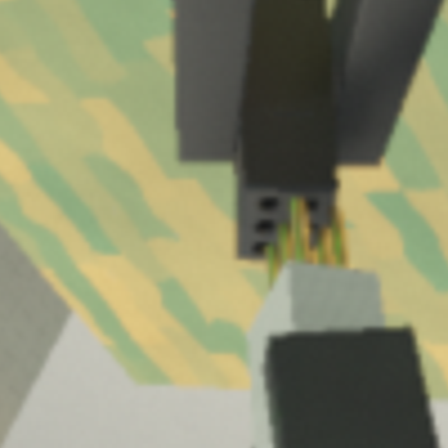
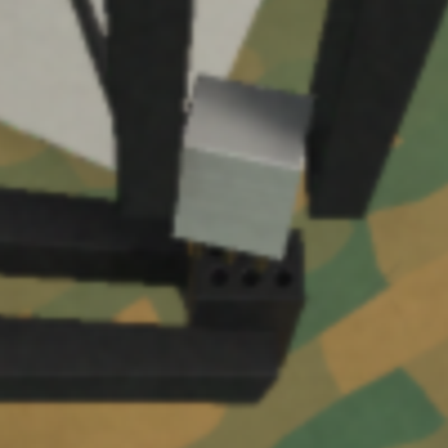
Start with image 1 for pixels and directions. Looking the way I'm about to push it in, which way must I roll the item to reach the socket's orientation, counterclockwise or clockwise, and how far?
Counterclockwise, 12.9°.
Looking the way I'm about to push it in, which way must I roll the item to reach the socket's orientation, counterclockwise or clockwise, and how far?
Counterclockwise, 12.9°.
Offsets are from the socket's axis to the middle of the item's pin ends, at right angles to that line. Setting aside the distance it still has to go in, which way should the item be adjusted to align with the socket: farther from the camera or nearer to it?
Farther
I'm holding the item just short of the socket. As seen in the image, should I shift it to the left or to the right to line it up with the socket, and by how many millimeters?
To the left, 2 mm
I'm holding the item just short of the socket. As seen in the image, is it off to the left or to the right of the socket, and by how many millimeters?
To the right, 2 mm
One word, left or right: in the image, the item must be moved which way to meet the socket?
left
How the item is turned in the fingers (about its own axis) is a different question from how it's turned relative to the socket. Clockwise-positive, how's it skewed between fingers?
+12.9°
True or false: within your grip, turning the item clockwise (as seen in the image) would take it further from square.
True
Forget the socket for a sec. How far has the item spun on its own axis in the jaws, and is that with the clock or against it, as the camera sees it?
12.9 degrees with the clock
